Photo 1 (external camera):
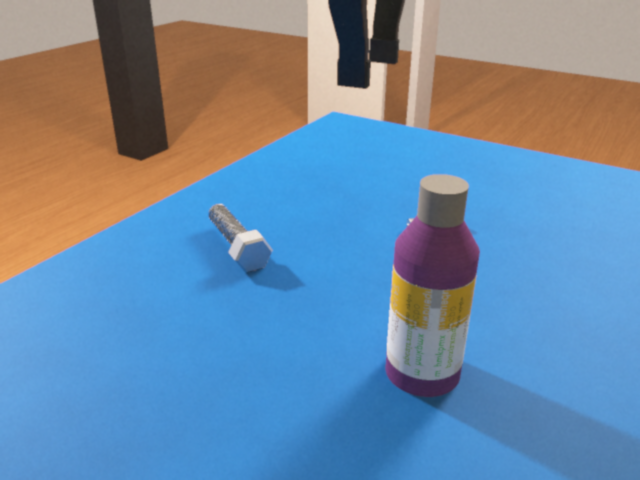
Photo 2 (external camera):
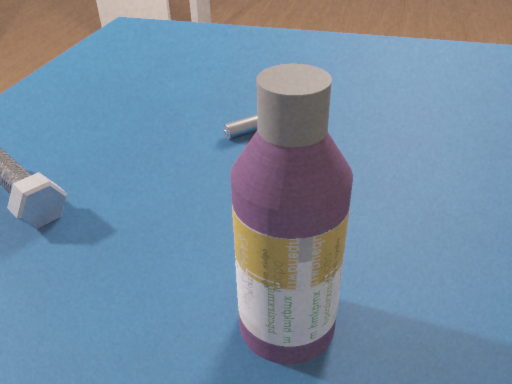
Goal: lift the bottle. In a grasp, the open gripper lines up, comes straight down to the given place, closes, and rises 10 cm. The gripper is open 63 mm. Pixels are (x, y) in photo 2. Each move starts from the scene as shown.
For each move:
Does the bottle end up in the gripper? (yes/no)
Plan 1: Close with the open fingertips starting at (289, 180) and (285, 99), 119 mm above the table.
yes
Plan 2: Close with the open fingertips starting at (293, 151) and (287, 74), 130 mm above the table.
yes
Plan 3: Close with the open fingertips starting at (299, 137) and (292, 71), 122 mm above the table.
no
